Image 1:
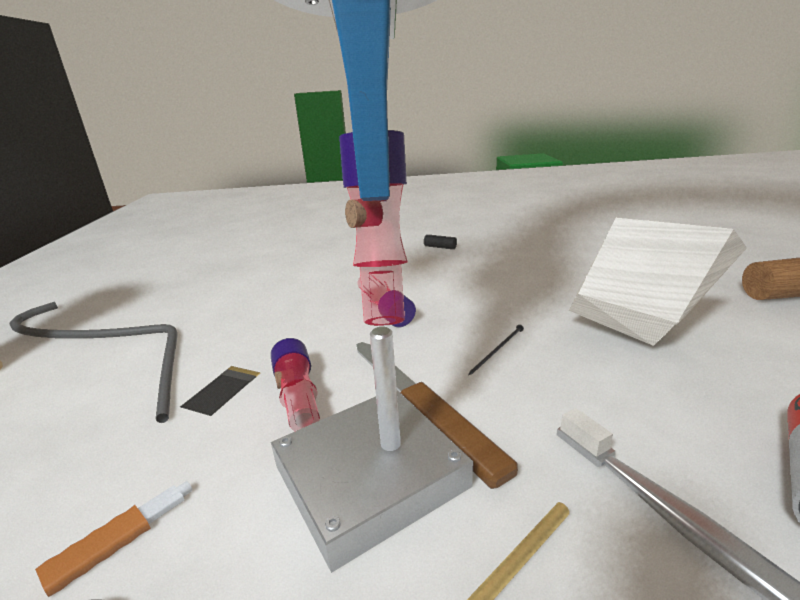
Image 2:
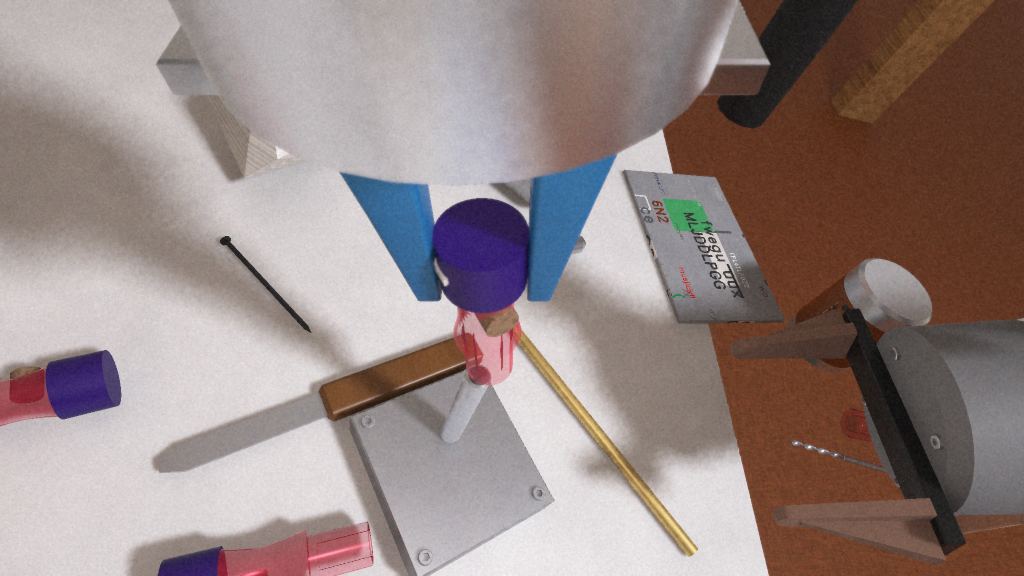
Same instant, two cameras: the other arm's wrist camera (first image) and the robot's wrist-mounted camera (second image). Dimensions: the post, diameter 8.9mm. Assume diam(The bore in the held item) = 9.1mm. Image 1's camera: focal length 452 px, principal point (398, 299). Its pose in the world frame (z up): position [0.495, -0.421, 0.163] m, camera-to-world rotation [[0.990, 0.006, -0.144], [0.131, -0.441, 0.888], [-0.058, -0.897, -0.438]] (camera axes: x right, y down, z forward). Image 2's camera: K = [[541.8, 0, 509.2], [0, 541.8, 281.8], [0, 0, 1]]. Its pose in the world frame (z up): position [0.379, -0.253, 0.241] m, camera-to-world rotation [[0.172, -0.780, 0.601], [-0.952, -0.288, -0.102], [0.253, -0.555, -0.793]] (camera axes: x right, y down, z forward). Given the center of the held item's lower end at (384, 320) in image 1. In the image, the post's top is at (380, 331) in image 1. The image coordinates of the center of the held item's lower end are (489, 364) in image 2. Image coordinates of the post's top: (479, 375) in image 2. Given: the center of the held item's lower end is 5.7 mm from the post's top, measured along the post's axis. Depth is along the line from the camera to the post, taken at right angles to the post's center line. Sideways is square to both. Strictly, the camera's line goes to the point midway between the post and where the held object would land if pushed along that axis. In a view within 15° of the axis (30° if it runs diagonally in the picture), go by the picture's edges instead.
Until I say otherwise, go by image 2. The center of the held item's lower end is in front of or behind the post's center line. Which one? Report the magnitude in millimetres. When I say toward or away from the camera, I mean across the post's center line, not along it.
behind, 2.4 mm

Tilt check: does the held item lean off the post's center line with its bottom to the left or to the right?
right

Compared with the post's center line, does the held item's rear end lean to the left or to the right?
left

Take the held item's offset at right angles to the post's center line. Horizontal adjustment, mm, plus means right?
-1.5 mm

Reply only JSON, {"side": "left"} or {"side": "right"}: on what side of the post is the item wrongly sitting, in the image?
{"side": "right"}
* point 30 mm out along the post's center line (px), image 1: (374, 258)
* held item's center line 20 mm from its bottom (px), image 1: (380, 268)
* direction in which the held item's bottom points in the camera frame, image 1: [0.06, 0.98, 0.20]
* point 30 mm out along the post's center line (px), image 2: (500, 332)
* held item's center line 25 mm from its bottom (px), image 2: (486, 325)
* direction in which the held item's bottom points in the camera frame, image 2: [0.00, 0.58, 0.81]
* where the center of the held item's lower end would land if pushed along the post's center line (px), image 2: (485, 371)
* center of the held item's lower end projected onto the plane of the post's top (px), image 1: (385, 333)

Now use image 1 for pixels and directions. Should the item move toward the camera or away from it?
away

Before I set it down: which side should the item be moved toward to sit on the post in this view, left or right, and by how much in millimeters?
Left, 1.6 millimeters

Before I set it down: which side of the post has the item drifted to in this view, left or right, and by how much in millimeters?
Right, 1.6 millimeters
